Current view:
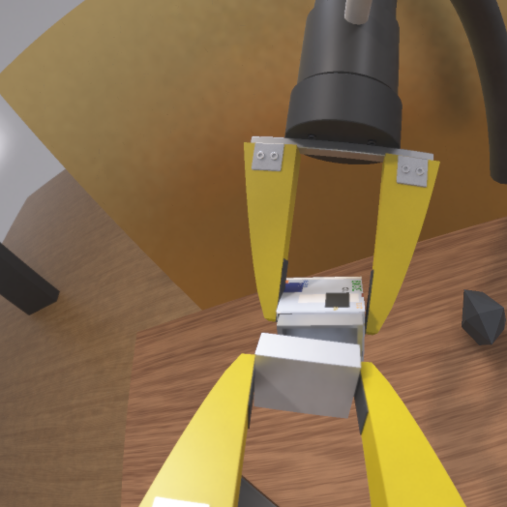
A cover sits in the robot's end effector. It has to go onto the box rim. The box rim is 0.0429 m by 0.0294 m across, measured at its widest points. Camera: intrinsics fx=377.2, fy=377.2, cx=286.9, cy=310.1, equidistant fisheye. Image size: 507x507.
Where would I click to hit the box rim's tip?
(320, 349)
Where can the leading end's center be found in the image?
(307, 365)
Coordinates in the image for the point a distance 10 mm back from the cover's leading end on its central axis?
(305, 378)
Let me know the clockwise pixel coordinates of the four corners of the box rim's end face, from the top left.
(276, 325), (362, 324), (361, 372), (282, 371)
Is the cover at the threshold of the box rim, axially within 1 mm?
No
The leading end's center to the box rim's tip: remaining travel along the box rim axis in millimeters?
9.5 mm
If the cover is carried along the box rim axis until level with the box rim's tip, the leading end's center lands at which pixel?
(308, 354)
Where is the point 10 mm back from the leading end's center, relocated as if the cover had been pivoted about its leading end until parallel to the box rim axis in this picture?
(305, 378)
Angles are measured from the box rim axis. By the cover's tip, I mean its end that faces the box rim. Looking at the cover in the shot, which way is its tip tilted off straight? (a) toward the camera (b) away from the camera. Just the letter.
a
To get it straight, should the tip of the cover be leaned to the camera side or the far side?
Lean it 2° to the far side.
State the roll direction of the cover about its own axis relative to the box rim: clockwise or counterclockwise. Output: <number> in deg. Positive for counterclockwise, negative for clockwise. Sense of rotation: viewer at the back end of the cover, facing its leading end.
-9
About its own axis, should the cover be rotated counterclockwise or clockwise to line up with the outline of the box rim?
Counterclockwise
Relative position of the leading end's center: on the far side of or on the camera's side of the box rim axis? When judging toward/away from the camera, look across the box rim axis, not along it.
Far side
